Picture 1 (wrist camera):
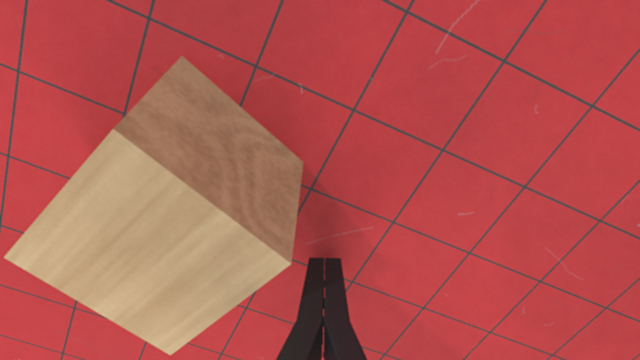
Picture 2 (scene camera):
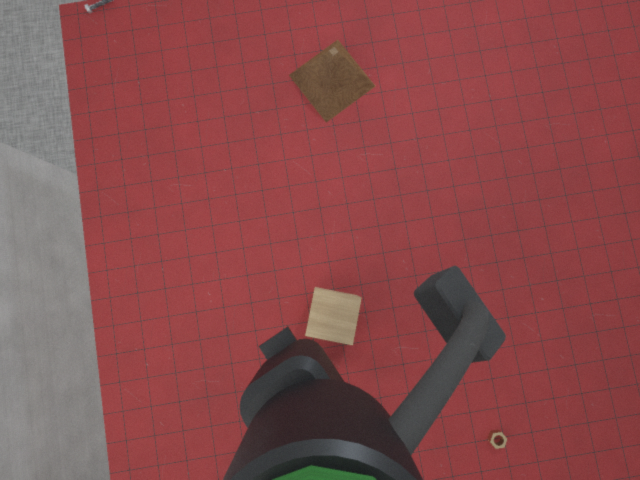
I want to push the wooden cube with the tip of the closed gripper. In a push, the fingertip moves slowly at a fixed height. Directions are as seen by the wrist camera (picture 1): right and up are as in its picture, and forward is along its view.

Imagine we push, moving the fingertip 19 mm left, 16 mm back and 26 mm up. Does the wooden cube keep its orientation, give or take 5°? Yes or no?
No
